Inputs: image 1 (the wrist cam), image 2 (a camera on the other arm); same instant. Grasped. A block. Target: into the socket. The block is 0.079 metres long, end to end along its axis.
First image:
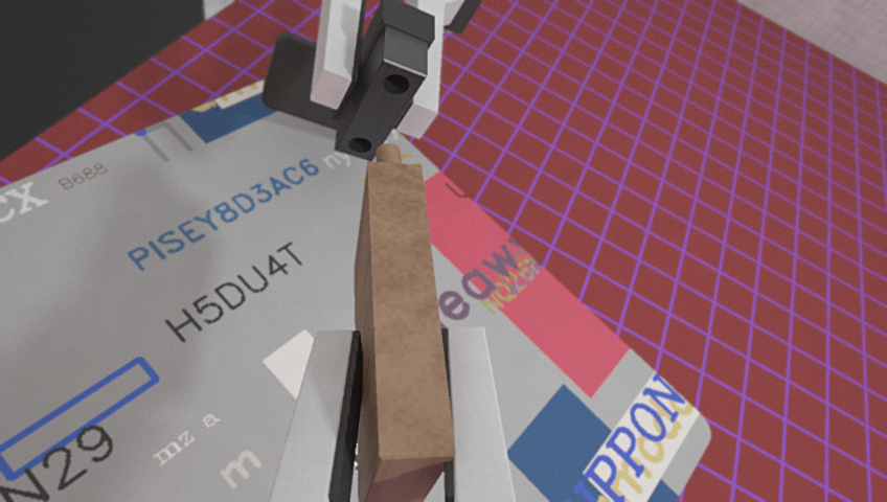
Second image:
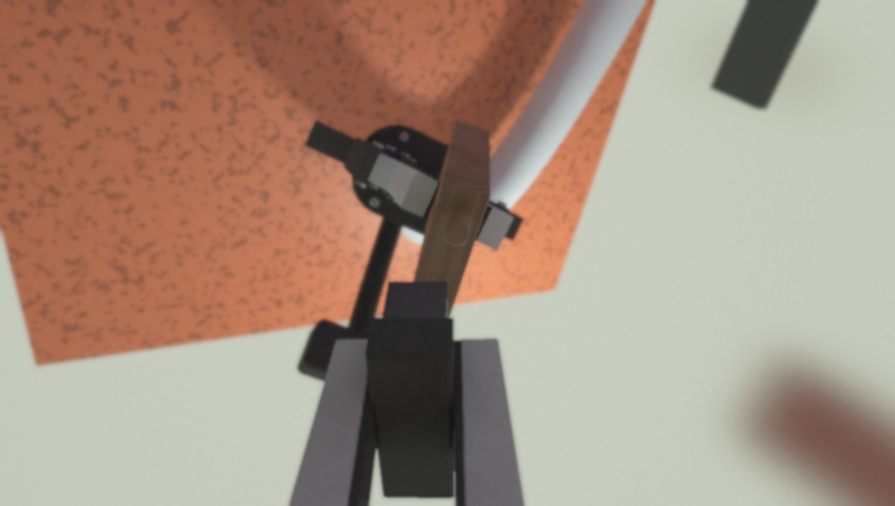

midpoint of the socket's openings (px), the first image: (377, 116)
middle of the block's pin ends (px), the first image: (382, 187)
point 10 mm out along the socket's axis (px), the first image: (375, 144)
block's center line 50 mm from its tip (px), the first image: (392, 355)
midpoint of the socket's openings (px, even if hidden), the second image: (421, 349)
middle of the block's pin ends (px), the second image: (441, 281)
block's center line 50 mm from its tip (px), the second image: (452, 207)
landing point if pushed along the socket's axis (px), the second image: (438, 336)
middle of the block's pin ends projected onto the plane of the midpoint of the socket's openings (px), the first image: (385, 129)
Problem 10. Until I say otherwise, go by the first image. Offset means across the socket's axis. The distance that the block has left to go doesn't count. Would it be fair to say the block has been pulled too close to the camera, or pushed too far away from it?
pushed
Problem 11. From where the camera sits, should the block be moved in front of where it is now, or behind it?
in front
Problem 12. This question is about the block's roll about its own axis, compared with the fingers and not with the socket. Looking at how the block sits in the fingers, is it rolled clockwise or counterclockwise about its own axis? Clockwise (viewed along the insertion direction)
clockwise
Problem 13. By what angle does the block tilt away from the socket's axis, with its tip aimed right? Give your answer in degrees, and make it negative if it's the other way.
-5
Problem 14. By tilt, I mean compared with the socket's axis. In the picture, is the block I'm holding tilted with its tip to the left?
Yes
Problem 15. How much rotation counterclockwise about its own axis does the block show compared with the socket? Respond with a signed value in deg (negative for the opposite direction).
+16
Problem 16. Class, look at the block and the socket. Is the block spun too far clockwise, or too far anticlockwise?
anticlockwise
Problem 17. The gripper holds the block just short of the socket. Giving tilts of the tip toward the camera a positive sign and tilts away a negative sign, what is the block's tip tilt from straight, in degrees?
-6°
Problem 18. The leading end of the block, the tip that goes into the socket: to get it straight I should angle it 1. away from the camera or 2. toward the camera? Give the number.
2
